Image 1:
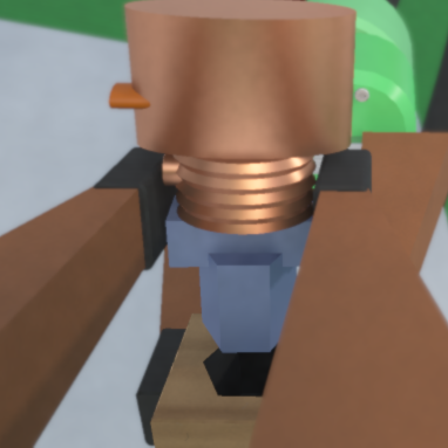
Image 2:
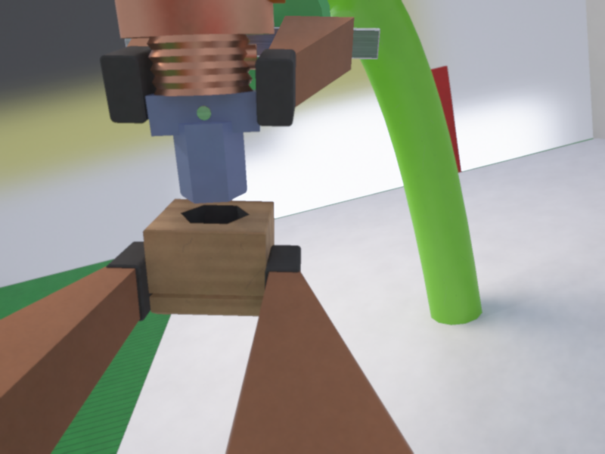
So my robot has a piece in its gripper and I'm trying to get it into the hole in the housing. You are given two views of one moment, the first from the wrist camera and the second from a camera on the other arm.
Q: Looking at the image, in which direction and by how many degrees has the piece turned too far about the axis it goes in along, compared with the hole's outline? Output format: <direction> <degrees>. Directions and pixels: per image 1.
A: counterclockwise 5

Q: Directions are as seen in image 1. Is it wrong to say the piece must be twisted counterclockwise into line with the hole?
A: Yes

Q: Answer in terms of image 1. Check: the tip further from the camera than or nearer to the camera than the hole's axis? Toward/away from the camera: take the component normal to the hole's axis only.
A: further

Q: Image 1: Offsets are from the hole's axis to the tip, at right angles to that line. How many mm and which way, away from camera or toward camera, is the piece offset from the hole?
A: 3.3 mm away from the camera.

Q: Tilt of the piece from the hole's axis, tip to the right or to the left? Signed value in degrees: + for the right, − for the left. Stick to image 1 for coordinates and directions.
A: -3

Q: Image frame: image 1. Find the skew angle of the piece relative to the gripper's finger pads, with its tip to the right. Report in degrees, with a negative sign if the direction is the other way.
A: -3
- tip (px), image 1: (249, 324)
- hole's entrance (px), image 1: (253, 362)
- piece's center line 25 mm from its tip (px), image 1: (247, 218)
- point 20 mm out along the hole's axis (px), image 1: (245, 281)
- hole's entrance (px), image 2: (215, 213)
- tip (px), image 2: (214, 194)
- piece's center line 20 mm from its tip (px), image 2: (207, 121)
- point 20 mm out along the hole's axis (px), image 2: (211, 144)
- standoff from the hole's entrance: 6.7 mm
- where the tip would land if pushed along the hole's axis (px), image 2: (215, 217)
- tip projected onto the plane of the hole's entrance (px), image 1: (252, 350)
